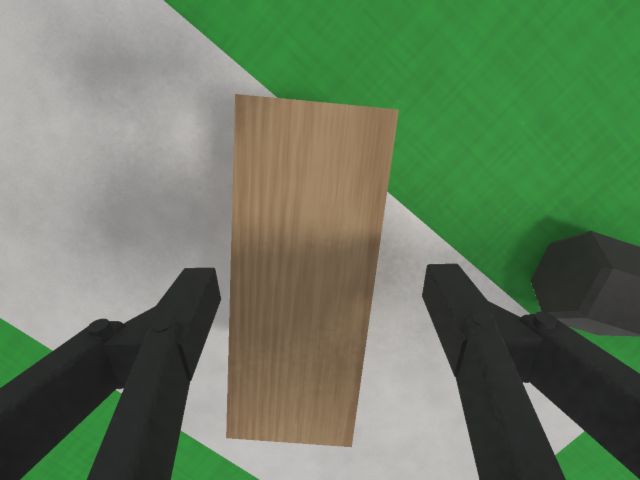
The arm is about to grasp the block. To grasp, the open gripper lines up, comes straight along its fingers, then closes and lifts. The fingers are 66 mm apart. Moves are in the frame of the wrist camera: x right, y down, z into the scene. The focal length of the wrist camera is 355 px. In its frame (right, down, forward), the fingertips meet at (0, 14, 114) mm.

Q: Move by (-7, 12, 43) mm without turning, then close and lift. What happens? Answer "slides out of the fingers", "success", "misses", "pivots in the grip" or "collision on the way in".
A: success
